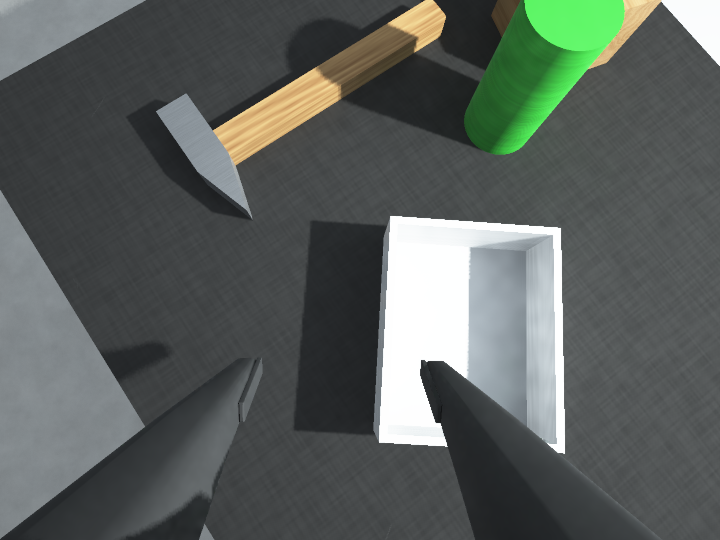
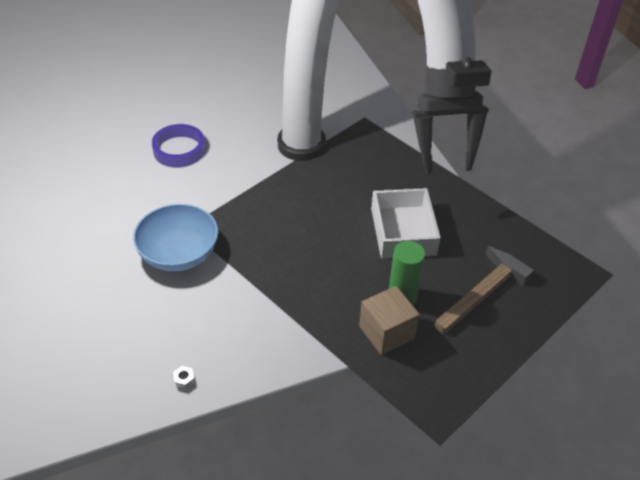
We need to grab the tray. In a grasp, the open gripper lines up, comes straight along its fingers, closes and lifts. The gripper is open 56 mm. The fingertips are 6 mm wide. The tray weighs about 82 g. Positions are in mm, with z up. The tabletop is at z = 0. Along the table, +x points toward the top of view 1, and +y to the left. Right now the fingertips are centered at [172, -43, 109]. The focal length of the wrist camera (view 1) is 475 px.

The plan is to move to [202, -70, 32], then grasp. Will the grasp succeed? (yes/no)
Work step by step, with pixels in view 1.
Open fingertips: [340, 305] and [445, 307]
Their height above the table: 32 mm
Way in: clear.
The fingers overlap it by 12 mm from their tips.
Width at the pads: 4 mm
Once gripped, the pads press on it head-on.
Weight: about 82 g
Center of mass: [461, 332]
The pads can hold that.
Answer: yes
